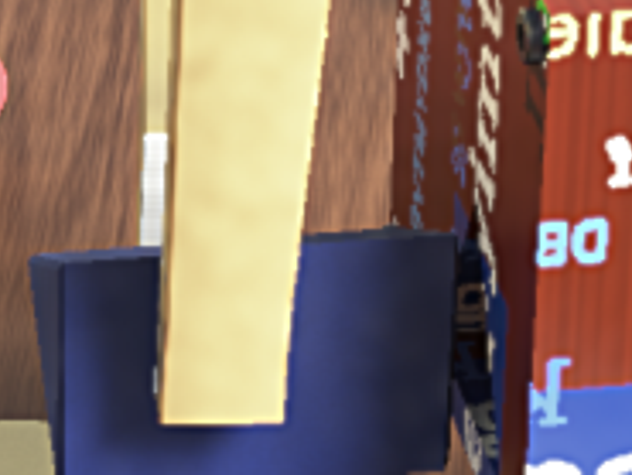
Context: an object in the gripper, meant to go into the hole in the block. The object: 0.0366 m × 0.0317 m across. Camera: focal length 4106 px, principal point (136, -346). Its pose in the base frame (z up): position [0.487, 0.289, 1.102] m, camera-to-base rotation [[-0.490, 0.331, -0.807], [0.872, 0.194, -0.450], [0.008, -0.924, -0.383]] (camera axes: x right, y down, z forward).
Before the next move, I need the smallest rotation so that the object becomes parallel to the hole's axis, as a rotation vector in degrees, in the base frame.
[0, 0, 0]
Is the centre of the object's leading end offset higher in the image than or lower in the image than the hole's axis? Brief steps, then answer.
Leading end at (438, 309), hole at (470, 338)
Gap along the axis ≈ 4.0 mm
Pushed straight in, it lands at (467, 307)
Its miss has a component of 31.2 px toward the top of the picture
Scale that way ≈ 7.61 px/mm
Offset = 31.2 / 7.61 = 4.1 mm
=> higher
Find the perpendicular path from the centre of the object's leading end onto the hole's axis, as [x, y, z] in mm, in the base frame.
[1.6, 1.3, -3.5]
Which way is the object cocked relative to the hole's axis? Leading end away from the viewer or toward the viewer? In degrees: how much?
0°
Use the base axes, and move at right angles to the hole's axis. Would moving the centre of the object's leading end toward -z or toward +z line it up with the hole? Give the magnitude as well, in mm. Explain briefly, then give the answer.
Move toward the bottom of the picture ≈ 4.1 mm, along [0.42, 0.33, -0.84]
Move away from the viewer ≈ 0.2 mm, along [-0.66, -0.52, -0.54]
z: 4.1 × -0.84 + 0.2 × -0.54 = -3.6 mm
=> -z, 3.6 mm
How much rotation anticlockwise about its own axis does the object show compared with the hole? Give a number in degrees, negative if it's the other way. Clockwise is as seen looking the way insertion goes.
-31
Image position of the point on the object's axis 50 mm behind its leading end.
(66, 338)
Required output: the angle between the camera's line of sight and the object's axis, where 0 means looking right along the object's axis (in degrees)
78°
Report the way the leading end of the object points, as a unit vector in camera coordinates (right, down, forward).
[0.99, -0.05, 0.15]
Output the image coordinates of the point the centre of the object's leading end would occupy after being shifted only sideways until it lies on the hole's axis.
(441, 340)
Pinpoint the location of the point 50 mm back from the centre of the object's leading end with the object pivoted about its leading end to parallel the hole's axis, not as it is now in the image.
(66, 338)
